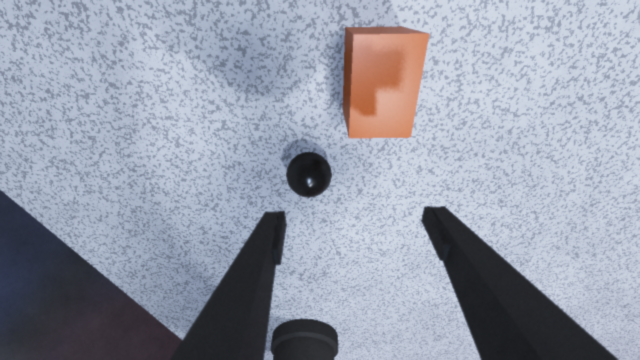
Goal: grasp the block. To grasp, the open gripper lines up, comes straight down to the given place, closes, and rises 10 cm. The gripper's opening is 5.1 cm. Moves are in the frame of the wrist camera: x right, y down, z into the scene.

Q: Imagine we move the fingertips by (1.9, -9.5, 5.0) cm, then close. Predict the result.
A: It's held firmly, and lifts cleanly.

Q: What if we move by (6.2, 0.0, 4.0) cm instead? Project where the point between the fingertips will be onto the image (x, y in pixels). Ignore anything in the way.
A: (462, 205)

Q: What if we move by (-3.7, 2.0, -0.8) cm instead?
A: (249, 275)
